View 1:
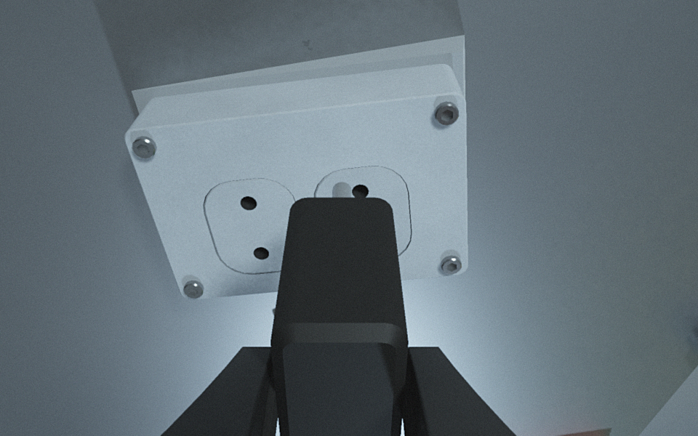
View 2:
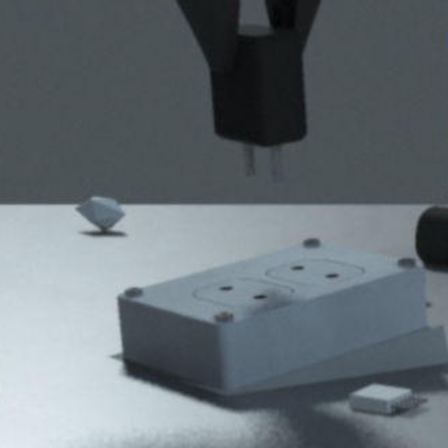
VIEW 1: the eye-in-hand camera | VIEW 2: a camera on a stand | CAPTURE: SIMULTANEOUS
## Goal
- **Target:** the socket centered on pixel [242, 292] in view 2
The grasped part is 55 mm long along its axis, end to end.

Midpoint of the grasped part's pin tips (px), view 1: (342, 222)
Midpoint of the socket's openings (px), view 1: (255, 229)
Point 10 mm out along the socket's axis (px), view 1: (250, 248)
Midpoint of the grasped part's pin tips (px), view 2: (263, 179)
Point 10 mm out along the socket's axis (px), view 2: (240, 265)
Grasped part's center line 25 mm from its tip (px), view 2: (258, 112)
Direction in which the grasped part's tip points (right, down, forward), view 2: [0.09, 0.95, 0.30]
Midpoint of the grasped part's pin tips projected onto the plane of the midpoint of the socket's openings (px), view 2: (270, 265)
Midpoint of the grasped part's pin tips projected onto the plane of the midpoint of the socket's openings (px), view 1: (342, 158)
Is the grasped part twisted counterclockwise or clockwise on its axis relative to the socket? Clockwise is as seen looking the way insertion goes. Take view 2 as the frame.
Clockwise
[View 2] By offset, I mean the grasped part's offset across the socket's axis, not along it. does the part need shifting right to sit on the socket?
no
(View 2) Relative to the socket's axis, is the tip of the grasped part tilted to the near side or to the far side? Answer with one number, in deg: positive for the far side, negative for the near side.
0
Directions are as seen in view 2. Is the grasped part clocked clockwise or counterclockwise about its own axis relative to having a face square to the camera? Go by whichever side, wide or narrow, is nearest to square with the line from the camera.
Counterclockwise
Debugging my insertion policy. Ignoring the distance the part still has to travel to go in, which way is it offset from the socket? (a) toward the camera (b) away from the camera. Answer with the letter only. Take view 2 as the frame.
b
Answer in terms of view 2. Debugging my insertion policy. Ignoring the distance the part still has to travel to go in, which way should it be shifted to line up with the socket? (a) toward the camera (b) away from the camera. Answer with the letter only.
a
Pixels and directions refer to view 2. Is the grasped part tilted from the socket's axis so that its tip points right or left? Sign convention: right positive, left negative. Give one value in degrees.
0
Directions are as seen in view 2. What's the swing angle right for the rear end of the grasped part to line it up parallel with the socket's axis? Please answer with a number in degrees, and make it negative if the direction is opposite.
0
